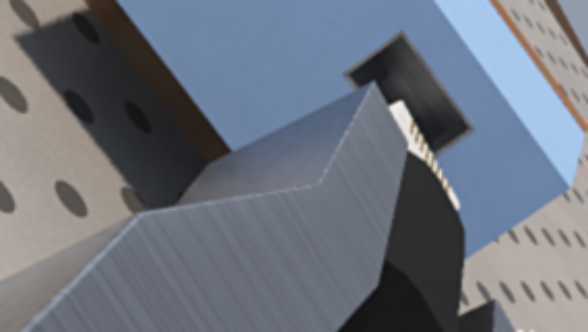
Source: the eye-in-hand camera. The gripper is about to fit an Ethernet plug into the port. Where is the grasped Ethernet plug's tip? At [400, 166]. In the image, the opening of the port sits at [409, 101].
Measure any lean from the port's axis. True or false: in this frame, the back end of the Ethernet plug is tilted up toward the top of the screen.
False

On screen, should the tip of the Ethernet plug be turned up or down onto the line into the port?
down

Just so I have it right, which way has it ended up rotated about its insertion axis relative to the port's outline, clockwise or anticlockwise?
Clockwise

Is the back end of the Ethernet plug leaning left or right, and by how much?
Right, 5°

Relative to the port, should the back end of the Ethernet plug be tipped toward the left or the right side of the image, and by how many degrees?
Toward the left side, 5 degrees

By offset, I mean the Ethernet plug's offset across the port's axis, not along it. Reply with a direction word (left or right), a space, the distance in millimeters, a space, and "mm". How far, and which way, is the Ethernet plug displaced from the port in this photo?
right 2.1 mm

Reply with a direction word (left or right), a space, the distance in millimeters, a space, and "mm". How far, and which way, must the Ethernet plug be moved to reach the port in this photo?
left 2.1 mm

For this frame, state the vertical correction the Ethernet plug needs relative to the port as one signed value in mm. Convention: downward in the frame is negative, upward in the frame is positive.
+2.8 mm

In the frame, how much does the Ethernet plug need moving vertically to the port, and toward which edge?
2.8 mm, toward the top edge
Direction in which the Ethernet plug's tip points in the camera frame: [0.00, -0.37, 0.93]
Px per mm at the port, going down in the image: 9.2
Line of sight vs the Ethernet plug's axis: 20 deg
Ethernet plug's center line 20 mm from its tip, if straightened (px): [363, 218]
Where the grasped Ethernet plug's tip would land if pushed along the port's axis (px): [428, 127]
